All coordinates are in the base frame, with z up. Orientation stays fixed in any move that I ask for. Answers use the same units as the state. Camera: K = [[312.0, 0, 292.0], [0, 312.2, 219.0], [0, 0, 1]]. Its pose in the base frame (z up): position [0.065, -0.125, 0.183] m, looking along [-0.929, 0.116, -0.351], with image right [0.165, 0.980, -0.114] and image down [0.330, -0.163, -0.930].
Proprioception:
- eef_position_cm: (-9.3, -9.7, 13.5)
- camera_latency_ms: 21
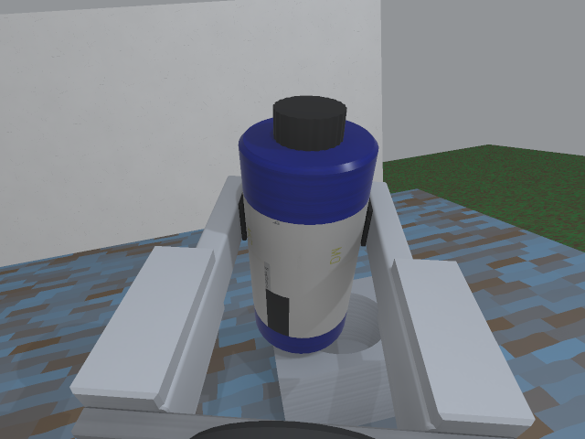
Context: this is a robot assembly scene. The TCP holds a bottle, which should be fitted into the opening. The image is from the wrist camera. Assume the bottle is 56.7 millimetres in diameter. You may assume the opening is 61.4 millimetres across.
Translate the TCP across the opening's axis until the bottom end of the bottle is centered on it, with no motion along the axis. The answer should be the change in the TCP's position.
(-0.1, 2.6, 0.0)
